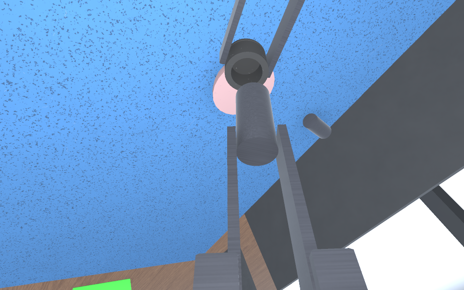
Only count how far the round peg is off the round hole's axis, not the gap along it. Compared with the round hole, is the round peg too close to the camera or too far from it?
Too close

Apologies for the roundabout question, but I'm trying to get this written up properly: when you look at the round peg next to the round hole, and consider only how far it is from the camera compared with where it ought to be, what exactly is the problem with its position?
It's too close to the camera

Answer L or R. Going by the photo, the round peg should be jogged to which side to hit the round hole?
L
